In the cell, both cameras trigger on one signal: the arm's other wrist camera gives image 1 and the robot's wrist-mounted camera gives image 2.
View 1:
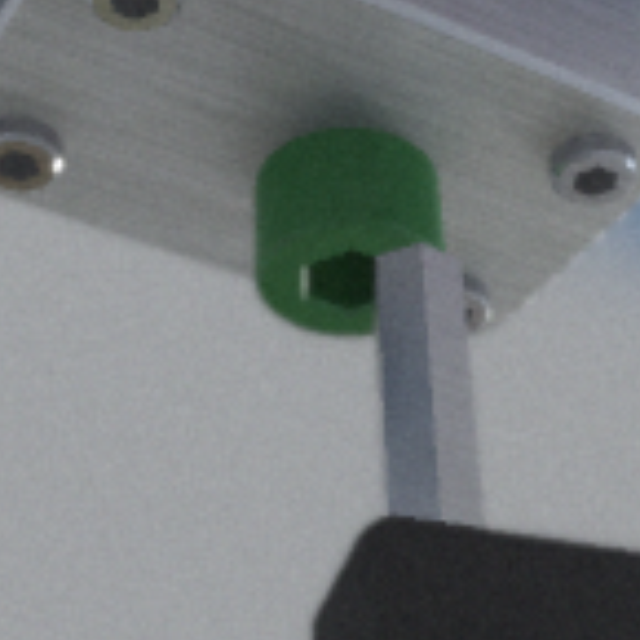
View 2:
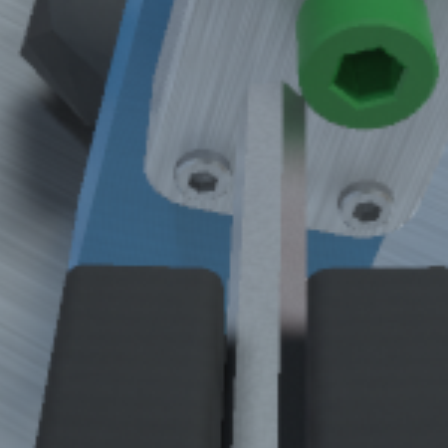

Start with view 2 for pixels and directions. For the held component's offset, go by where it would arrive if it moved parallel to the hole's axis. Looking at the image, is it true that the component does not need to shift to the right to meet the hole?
No
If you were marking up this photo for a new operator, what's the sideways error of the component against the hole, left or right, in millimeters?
Left, 7.9 mm
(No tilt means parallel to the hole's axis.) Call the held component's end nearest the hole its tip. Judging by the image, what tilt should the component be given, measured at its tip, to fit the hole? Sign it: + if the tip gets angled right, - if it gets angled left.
-1.7°
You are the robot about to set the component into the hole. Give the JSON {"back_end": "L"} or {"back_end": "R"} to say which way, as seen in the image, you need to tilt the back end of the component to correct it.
{"back_end": "R"}
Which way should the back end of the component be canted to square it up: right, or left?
It should be canted right.
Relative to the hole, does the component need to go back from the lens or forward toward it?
Back from the lens, 1.7 mm.
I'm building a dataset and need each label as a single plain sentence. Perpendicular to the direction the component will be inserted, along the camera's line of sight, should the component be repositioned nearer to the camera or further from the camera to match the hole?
It should be repositioned further from the camera.
